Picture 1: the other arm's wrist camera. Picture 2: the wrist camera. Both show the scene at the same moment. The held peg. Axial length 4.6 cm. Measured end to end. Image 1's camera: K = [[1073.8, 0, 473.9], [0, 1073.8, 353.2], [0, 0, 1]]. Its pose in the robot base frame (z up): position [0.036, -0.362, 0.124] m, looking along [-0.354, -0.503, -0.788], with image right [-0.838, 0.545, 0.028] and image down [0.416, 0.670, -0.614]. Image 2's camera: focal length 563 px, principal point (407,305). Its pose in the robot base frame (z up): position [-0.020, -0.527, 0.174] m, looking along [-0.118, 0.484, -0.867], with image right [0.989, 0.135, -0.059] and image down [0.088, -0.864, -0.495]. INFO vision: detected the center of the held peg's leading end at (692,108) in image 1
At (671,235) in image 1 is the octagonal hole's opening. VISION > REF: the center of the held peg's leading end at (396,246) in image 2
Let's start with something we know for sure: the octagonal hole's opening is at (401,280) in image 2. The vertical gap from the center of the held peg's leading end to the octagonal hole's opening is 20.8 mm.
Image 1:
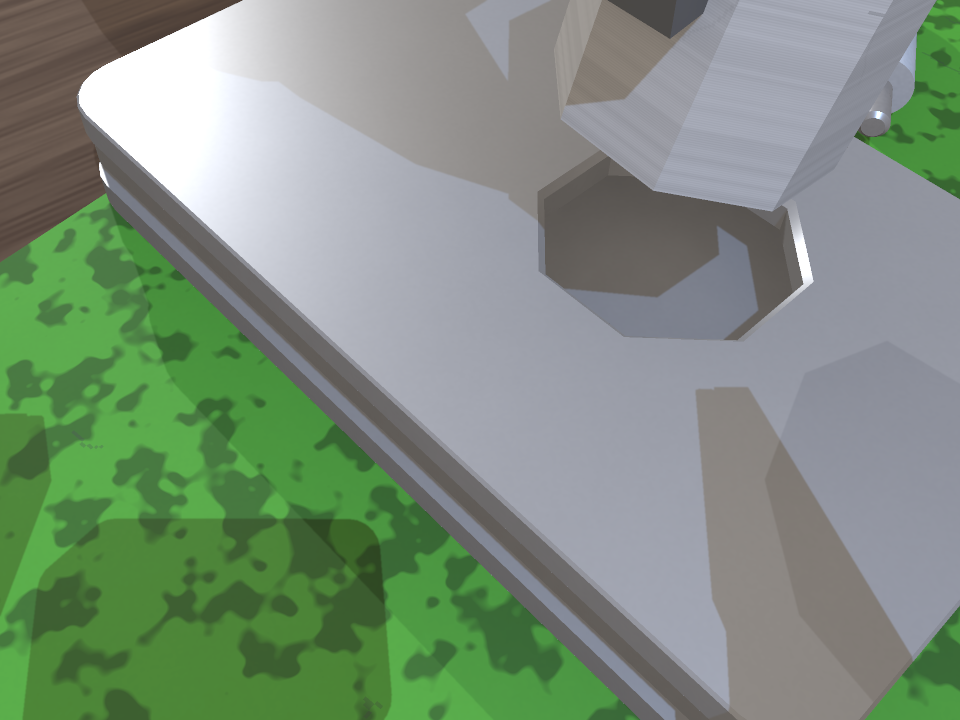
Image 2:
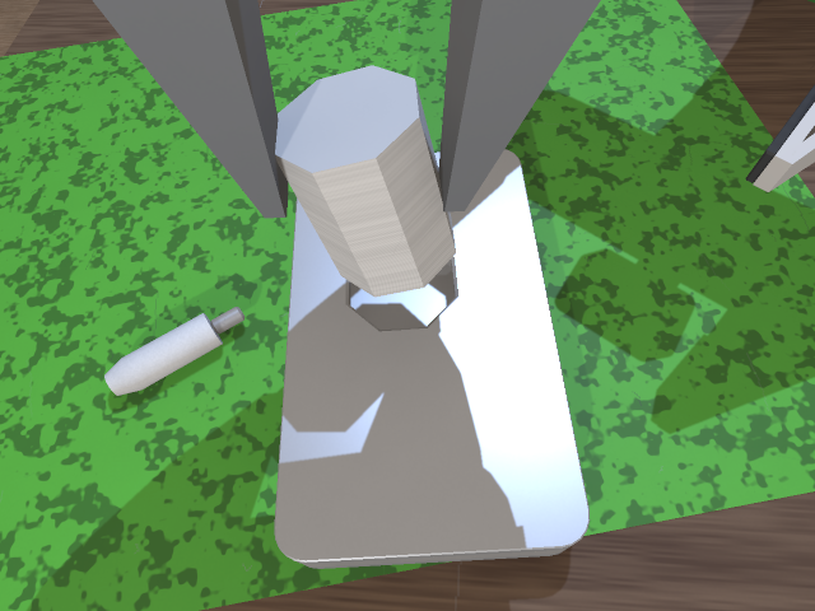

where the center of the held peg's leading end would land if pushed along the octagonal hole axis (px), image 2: (401,283)
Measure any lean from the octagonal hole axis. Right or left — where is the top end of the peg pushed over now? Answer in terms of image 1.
It is pushed over to the right.
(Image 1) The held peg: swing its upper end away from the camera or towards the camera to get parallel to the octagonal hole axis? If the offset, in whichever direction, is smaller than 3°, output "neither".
towards
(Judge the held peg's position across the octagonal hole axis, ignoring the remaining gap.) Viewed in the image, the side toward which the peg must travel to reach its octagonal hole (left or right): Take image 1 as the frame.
Right
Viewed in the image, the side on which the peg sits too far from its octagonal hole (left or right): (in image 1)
Left
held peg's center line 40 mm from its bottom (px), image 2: (353,138)
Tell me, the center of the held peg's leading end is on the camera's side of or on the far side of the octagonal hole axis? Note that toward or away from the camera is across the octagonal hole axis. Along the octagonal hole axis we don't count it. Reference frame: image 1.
far side
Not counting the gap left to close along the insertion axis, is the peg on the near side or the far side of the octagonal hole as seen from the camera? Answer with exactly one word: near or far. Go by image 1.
far
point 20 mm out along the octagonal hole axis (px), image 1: (699,119)
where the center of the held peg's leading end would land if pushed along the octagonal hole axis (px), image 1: (663,230)
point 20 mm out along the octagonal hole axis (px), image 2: (396,244)
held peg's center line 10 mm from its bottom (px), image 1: (724,37)
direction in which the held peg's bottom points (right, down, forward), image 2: [0.24, 0.55, 0.80]
